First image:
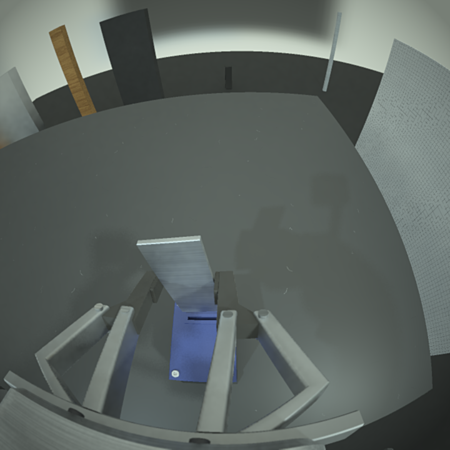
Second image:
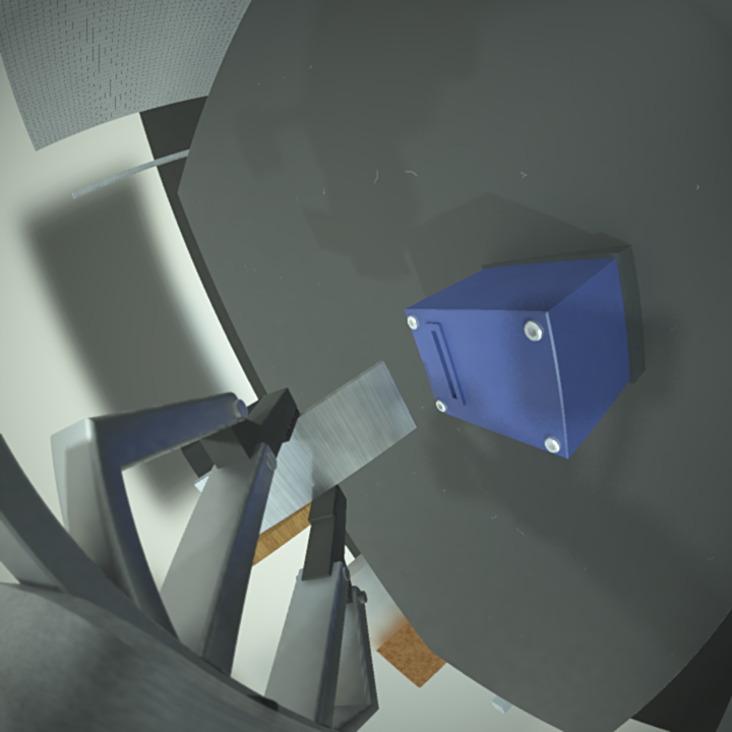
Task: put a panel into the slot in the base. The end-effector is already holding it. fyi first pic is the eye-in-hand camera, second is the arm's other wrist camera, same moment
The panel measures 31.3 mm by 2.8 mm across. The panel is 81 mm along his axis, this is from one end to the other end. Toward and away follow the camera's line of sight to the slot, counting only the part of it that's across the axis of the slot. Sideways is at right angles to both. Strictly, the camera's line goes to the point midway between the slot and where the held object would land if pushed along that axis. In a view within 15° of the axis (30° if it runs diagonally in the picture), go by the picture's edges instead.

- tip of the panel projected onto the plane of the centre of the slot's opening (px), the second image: (445, 366)
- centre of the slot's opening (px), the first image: (206, 318)
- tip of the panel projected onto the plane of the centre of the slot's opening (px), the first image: (206, 318)
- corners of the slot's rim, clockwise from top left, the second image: (430, 330), (435, 331), (457, 399), (452, 397)
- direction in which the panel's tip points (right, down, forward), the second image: [0.81, -0.52, 0.25]

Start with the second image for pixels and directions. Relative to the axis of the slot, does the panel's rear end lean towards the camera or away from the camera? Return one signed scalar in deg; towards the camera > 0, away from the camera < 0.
-6

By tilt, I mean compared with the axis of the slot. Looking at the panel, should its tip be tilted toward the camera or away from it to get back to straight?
away
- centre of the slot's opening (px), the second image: (444, 366)
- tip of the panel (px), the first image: (202, 310)

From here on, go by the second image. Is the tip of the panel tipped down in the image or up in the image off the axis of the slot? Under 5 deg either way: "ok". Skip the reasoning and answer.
ok

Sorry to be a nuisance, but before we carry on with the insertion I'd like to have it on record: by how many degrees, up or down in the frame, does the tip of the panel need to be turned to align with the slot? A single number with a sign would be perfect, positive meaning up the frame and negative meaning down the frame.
-3°
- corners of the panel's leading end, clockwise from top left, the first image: (183, 308), (223, 307), (223, 311), (182, 312)
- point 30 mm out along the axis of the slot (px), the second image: (386, 403)
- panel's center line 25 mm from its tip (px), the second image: (345, 432)
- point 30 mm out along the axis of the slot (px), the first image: (201, 307)
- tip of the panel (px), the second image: (400, 395)
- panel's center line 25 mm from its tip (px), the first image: (194, 295)
